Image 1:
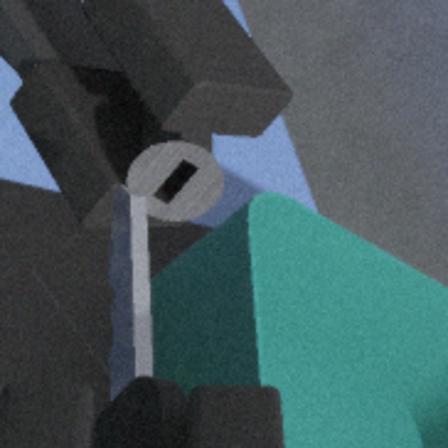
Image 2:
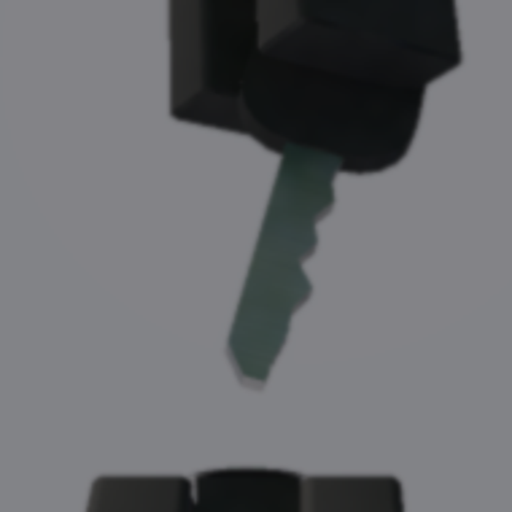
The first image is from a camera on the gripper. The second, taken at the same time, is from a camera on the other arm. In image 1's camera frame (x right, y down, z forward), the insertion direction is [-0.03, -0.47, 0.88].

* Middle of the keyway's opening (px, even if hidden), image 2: (249, 483)
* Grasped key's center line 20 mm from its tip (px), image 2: (299, 212)

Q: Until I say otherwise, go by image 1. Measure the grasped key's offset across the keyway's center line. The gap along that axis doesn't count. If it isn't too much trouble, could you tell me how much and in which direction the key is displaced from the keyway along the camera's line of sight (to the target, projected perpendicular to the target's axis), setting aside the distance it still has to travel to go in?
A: 3.5 mm toward the camera

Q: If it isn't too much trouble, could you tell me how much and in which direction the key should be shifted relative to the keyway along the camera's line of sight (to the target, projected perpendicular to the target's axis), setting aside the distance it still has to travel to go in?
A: 3.5 mm away from the camera
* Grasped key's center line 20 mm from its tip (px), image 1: (128, 335)

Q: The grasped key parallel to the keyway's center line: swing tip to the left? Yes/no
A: No

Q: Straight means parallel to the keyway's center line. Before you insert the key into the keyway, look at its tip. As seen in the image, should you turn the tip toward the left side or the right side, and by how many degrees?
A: The right side, 4 degrees
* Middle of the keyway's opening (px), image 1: (175, 181)
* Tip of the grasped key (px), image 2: (252, 384)
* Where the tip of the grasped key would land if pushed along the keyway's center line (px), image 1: (127, 158)

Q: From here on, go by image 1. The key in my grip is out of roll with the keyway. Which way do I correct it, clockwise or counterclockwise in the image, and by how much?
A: Clockwise, by 7°.
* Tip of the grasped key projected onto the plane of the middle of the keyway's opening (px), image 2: (251, 465)
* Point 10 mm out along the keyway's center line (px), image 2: (251, 379)

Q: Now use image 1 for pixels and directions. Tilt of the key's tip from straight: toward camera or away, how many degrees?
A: Toward, 17°

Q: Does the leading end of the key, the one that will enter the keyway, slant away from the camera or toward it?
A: toward

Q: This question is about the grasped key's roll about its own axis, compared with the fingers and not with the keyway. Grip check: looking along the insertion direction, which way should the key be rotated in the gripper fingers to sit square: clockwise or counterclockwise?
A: Counterclockwise

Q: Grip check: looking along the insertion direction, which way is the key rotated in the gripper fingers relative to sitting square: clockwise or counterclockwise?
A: Clockwise
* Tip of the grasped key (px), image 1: (125, 191)
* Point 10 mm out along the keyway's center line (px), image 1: (174, 228)
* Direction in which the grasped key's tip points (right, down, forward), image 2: [-0.22, 0.72, -0.66]
